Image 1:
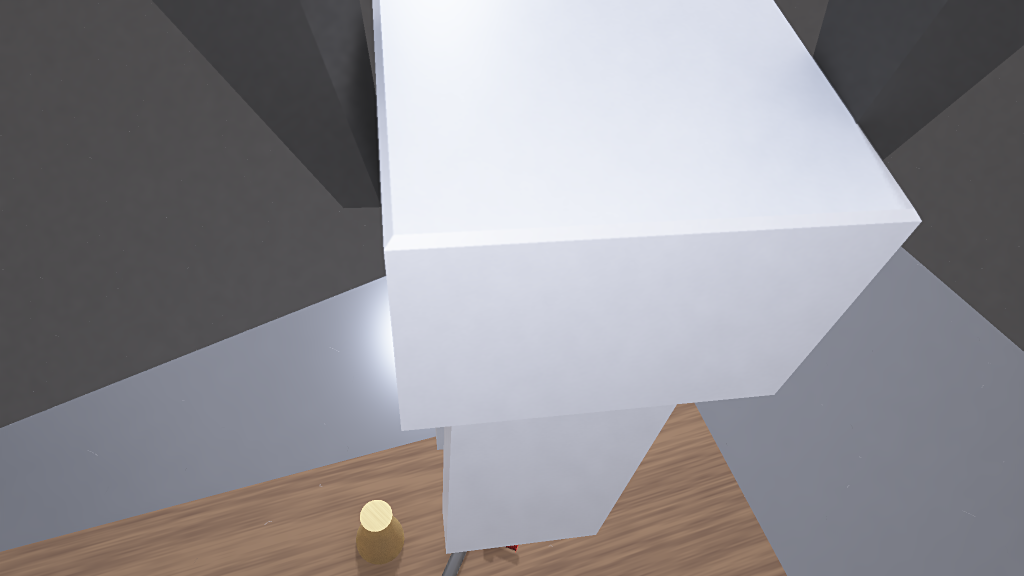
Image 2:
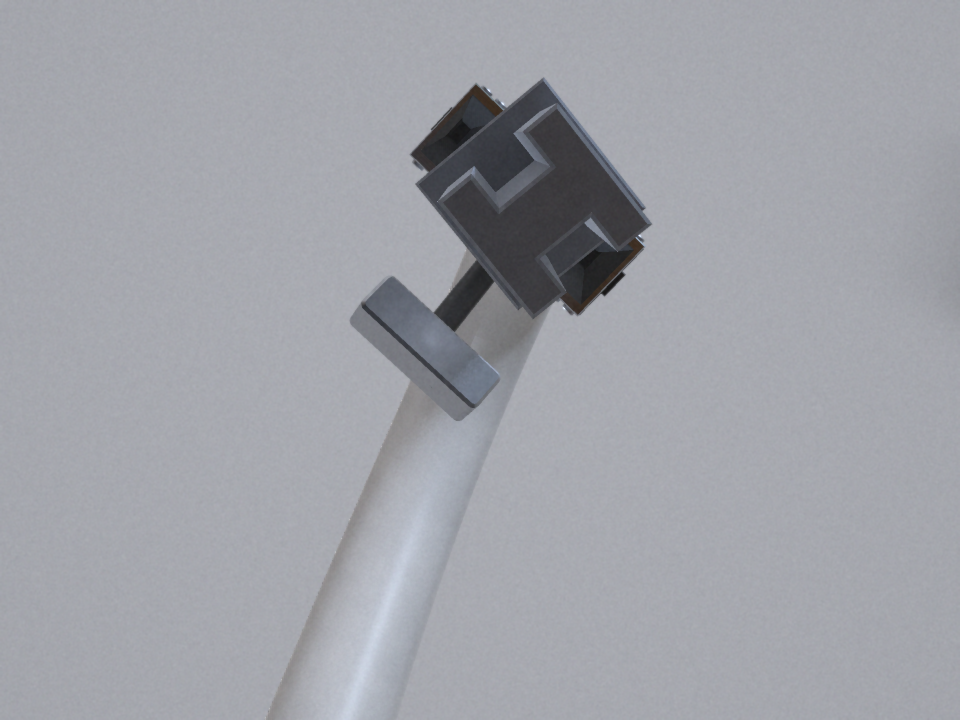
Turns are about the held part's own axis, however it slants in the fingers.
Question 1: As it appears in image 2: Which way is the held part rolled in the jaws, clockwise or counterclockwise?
Clockwise
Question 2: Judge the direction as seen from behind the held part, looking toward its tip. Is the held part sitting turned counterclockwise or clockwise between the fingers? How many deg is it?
7.5 degrees counterclockwise
